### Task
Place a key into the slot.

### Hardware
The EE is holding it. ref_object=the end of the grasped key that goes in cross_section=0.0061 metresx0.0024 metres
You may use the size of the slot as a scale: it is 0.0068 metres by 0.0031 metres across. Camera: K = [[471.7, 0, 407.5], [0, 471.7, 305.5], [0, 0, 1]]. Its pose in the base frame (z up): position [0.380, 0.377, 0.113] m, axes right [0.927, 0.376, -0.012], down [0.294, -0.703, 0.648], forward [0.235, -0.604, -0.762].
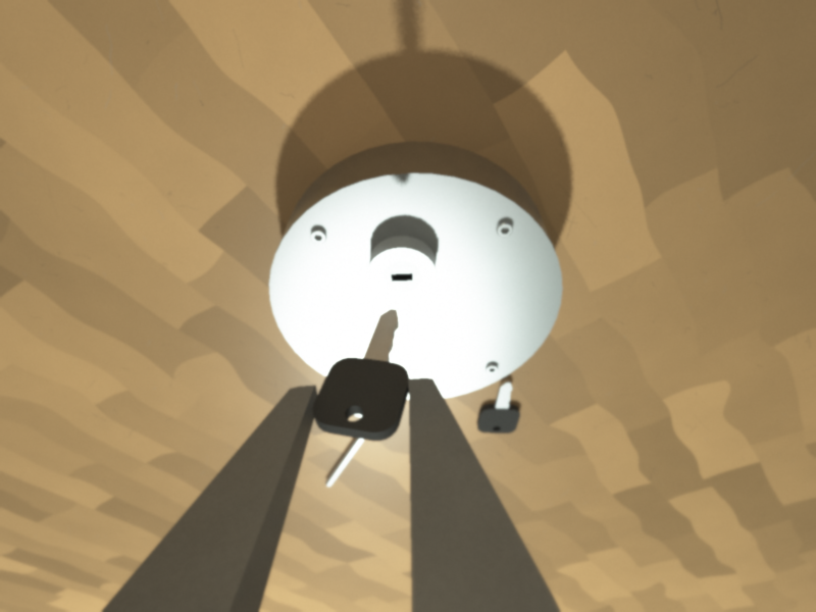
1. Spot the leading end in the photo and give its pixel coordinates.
(394, 311)

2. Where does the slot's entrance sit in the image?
(401, 277)

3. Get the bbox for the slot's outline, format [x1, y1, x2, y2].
[390, 272, 413, 281]

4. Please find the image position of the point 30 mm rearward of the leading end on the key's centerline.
(361, 400)

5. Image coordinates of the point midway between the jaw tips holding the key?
(363, 389)

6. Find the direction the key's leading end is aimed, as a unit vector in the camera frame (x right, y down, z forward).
[0.23, -0.67, 0.71]

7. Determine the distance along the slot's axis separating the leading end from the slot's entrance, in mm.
18.0 mm

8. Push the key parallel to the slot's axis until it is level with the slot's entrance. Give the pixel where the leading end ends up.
(396, 273)

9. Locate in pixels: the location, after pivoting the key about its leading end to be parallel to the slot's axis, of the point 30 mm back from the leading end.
(389, 398)

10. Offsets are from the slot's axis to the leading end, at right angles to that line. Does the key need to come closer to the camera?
No.

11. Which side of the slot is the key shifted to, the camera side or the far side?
The camera side, 1.5 mm.

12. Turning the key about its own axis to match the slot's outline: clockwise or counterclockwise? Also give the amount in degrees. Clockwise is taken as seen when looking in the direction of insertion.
clockwise, 1°

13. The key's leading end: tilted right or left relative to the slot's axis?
right

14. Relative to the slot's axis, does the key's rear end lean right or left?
left

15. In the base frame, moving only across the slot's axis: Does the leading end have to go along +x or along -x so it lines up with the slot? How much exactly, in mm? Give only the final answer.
+x, 2.2 mm

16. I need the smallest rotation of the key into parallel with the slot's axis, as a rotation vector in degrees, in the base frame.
[-8, 11, 0]

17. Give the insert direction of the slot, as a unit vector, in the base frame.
[0.00, 0.00, -1.00]

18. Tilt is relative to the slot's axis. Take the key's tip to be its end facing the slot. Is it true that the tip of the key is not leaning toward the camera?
No

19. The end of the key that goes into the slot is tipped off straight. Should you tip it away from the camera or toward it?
away
